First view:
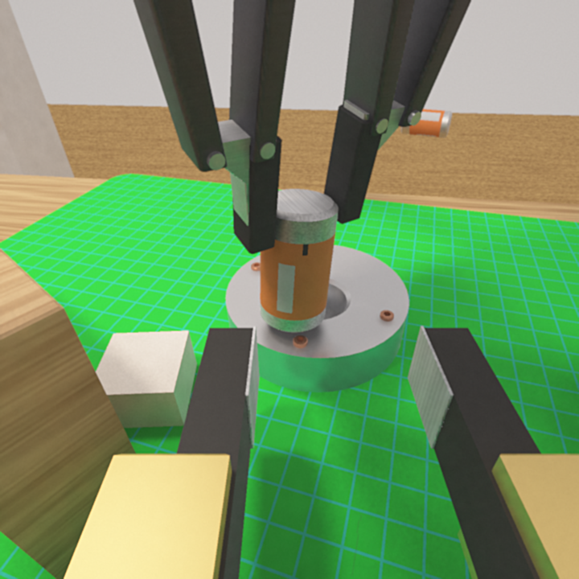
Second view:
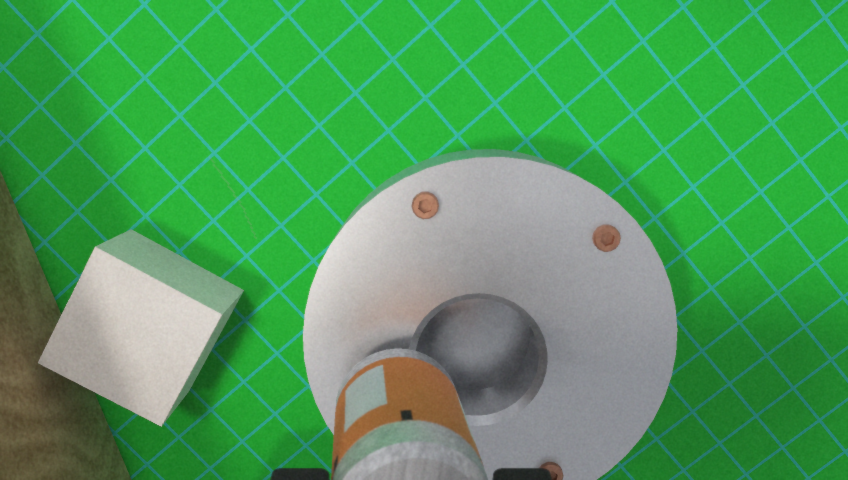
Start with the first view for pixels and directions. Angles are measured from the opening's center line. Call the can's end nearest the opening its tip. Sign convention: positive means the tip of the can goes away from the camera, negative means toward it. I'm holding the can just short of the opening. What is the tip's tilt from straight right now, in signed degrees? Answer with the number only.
-4
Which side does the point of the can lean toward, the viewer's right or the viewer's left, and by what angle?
The viewer's left, 4°
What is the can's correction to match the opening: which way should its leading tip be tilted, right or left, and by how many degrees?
Right, 4 degrees
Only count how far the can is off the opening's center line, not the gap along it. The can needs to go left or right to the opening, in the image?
Right
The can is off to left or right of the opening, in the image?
Left
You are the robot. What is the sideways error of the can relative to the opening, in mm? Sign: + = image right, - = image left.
-11 mm
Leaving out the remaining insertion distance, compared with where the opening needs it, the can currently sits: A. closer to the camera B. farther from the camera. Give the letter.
A
